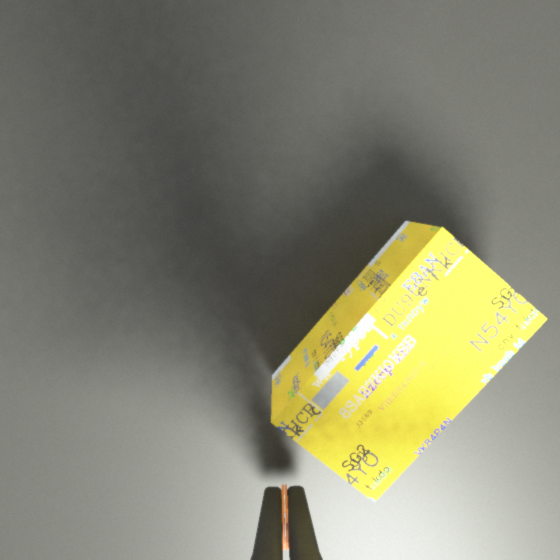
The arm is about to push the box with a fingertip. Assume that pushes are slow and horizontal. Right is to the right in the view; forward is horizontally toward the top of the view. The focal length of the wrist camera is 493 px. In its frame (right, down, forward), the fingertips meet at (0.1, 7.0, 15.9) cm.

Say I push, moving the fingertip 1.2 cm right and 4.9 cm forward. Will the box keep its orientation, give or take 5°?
No.

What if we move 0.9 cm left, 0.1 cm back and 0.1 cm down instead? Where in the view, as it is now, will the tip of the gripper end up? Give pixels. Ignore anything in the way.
(256, 498)
